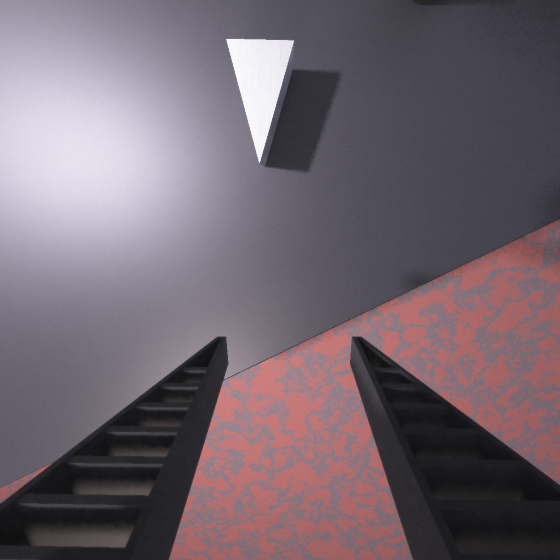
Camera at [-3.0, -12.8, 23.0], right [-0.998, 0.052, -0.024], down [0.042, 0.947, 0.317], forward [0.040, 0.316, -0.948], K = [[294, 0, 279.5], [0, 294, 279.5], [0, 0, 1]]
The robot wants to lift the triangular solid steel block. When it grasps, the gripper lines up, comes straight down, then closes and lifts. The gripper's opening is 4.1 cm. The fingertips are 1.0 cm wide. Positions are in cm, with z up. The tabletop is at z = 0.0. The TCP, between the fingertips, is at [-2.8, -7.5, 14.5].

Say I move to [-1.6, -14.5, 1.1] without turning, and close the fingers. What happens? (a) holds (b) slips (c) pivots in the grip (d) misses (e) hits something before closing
a

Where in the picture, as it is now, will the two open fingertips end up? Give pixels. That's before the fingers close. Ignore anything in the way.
[236, 156] and [295, 155]

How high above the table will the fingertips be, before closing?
1.1 cm

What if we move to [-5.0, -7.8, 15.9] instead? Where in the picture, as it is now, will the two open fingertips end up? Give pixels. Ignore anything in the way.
[291, 364] and [439, 364]

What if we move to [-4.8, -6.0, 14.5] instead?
[287, 386] and [407, 386]

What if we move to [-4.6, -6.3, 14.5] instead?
[282, 378] and [403, 378]

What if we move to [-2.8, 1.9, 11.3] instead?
[257, 470] and [334, 471]
